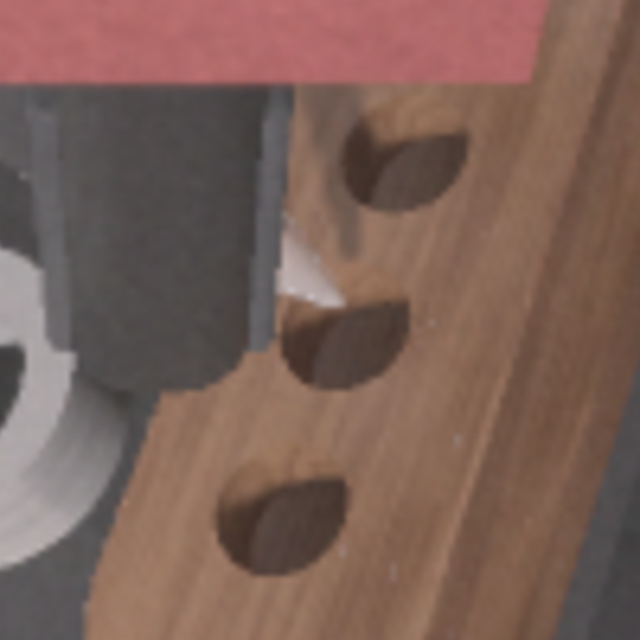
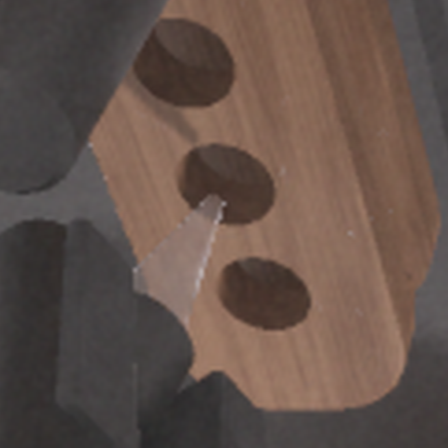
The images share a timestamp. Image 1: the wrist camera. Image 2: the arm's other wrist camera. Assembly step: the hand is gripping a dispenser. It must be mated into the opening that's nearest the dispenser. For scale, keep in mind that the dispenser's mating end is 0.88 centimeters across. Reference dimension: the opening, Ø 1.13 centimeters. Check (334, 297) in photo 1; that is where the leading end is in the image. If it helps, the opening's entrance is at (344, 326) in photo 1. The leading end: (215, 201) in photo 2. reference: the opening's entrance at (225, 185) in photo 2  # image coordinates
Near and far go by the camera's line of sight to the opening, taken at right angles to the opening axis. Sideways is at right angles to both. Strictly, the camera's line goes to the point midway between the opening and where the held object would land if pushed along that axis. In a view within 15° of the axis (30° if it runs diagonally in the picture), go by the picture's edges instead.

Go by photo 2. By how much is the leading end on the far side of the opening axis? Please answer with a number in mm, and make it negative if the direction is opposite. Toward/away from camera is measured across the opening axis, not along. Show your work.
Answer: Photo 2: leading end at (215, 201), opening at (225, 185)
Photo 1: leading end at (334, 297), opening at (344, 326)
Let g be the gap along the axis, d the offset away from photo 2's camera, and s the offset to the right in photo 2
s ≈ -0.2 mm
In photo 2 it looks 1.9 mm out along the axis: 0.66 g + 0.75 d = 1.9
In photo 1 it looks 0.8 mm across the axis (right is positive): -1.0 d = 0.8
Solving: g = 3.8 mm, d = -0.8 mm
=> -0.8
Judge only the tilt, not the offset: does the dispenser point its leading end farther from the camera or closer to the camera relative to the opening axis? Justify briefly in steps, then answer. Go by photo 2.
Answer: If it were straight, the dispenser would be seen about 42° from end-on
It's seen about 50° from end-on
Its back end leans 50 - 42 = 8° farther from the camera, so its leading end points closer to the camera
=> closer
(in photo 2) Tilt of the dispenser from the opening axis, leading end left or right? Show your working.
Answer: Leading end at (215, 201)
10 mm back along its center line: (177, 265)
If it were straight, that would be at (188, 261)
The difference has a component of 9.2 px left
At about 9.85 px/mm, that's 9.2 / 9.85 = 0.9 mm
Its back end leans asin(0.9 / 10) = 5° that way, so its leading end points right
=> right
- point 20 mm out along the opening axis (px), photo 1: (248, 215)
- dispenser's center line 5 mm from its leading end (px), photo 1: (301, 272)
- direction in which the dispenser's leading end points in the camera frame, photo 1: [0.57, 0.42, 0.71]
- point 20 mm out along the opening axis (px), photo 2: (170, 308)
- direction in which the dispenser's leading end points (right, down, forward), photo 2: [0.43, -0.66, 0.61]
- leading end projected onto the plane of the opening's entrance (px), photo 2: (225, 179)
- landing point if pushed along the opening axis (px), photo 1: (351, 317)
